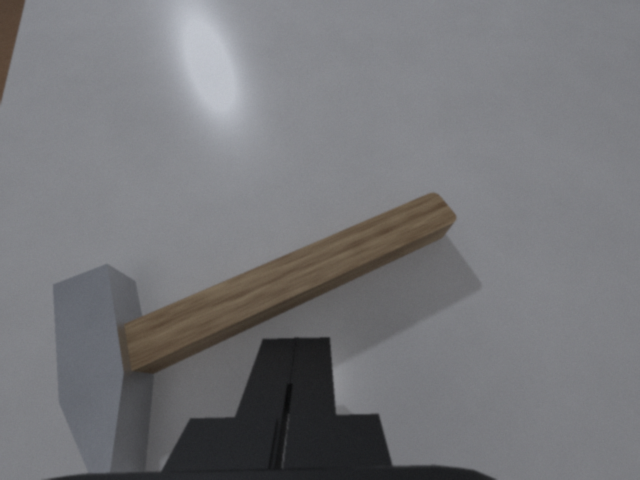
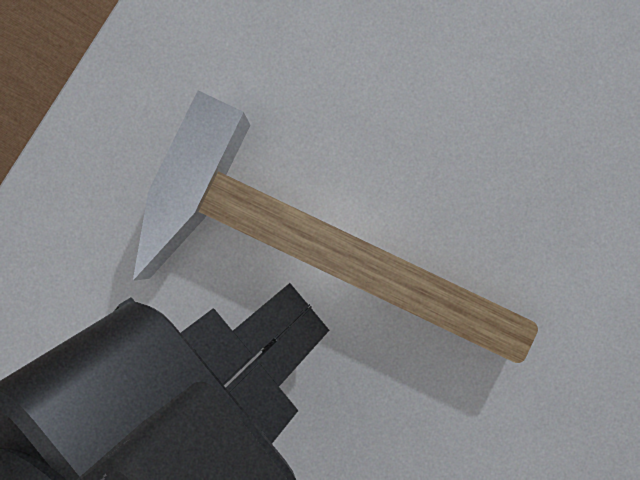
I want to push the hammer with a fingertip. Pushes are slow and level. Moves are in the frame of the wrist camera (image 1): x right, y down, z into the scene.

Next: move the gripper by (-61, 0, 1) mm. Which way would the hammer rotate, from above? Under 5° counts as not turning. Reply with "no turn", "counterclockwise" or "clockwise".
counterclockwise
